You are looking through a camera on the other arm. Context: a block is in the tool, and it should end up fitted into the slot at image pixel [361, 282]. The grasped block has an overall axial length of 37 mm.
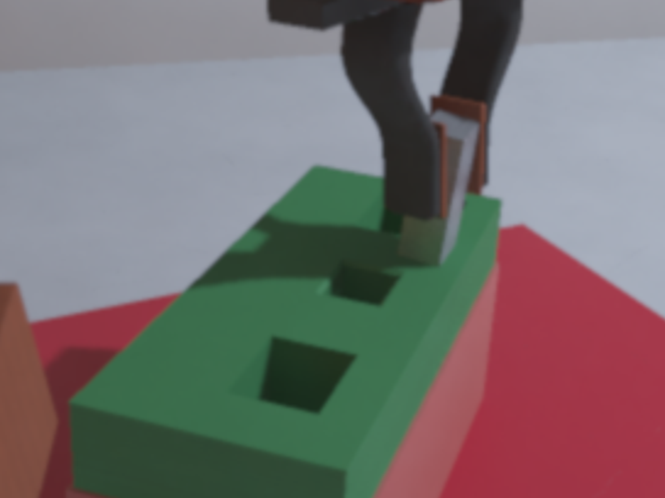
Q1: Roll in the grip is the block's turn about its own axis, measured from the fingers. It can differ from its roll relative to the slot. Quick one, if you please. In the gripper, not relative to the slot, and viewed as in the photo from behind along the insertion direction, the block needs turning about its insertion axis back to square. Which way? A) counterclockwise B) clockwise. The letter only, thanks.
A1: B

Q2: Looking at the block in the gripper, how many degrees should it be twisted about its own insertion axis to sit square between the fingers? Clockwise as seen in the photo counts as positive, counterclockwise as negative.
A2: 15.3°

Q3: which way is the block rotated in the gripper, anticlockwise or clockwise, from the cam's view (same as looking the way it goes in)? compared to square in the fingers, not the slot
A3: anticlockwise

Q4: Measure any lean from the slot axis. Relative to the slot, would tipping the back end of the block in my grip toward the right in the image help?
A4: No

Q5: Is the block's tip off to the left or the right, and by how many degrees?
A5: The left, 4.9°

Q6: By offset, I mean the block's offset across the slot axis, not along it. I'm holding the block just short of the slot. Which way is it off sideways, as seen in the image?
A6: Right.

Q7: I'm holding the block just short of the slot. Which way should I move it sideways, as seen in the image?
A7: Left.

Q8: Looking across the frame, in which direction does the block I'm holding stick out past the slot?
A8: To the right.

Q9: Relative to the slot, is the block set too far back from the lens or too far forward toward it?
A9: Too far back from the lens, 20.4 mm.

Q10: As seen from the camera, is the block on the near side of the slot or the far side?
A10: far
